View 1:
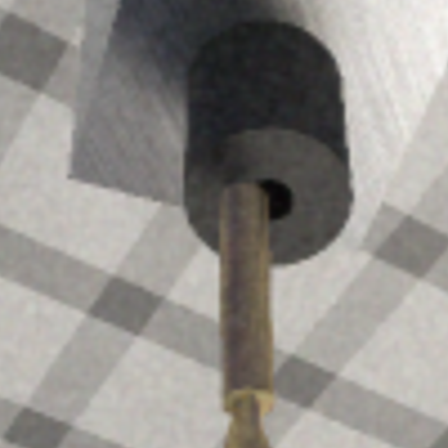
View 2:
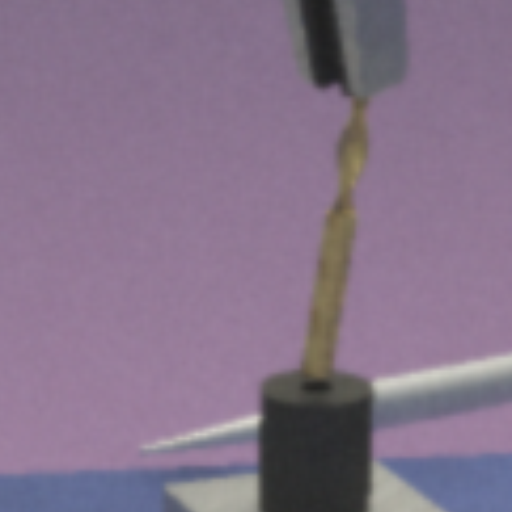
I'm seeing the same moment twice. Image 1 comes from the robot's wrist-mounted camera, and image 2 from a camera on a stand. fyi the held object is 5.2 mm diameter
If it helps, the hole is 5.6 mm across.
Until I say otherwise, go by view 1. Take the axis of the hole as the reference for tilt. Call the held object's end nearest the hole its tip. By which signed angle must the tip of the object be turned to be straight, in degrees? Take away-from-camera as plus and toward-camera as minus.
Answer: +11°
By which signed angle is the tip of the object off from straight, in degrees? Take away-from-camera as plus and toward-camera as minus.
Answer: -11°
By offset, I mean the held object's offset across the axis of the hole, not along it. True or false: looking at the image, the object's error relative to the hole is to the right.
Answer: False
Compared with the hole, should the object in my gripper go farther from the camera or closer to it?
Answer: It should go farther from the camera.
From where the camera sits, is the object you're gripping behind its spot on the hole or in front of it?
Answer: In front
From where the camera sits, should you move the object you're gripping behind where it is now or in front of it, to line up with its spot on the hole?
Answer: Behind
